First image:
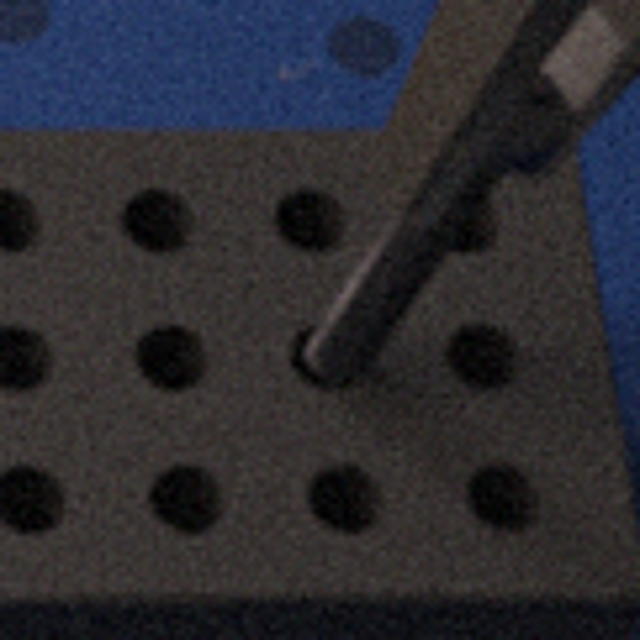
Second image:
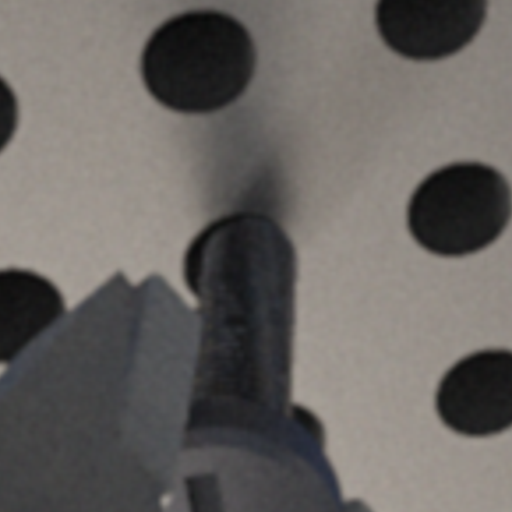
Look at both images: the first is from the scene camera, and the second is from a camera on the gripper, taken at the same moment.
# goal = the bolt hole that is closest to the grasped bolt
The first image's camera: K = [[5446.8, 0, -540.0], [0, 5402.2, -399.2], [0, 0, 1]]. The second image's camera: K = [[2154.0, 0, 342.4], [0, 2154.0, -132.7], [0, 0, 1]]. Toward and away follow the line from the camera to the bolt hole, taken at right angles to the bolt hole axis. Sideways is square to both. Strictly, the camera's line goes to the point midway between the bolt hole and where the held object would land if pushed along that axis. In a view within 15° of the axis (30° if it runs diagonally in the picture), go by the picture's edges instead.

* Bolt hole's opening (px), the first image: [328, 357]
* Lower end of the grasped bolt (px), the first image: [335, 360]
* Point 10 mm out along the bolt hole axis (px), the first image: [341, 319]
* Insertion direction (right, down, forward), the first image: [-0.03, 0.58, 0.81]
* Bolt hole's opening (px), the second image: [237, 262]
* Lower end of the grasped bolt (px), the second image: [251, 262]
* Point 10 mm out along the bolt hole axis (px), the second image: [257, 330]
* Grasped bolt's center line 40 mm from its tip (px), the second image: [226, 466]
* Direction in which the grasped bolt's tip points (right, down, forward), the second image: [0.00, -0.15, 0.99]
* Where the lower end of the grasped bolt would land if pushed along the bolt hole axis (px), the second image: [248, 254]
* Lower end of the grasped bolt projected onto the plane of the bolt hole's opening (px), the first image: [333, 365]
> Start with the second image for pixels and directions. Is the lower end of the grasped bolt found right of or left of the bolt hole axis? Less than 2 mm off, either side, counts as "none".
none
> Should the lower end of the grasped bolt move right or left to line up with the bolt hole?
Left
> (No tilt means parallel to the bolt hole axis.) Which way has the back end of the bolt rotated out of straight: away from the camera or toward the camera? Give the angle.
Toward the camera, 16.2°
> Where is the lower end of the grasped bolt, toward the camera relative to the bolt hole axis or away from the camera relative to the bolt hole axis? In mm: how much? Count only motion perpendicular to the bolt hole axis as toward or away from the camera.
Toward, 0.5 mm
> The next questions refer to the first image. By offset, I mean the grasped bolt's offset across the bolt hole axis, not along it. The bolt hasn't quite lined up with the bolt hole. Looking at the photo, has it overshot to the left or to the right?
It has overshot to the right.
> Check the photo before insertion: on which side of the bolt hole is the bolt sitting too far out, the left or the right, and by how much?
The right, 0.9 mm
